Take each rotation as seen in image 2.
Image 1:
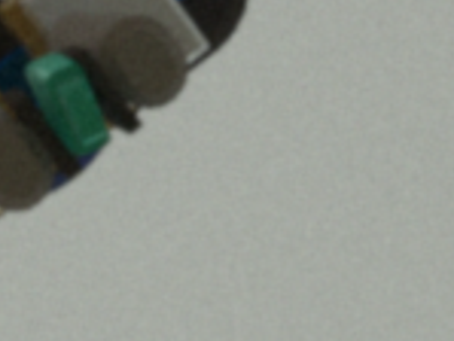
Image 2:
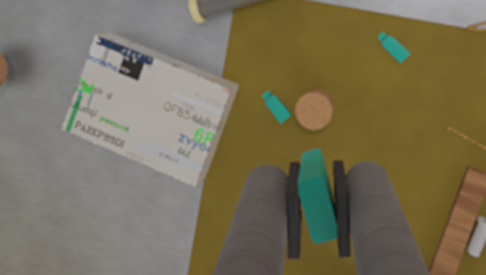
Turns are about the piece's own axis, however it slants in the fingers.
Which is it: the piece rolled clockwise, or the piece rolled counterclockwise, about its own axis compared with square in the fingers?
counterclockwise
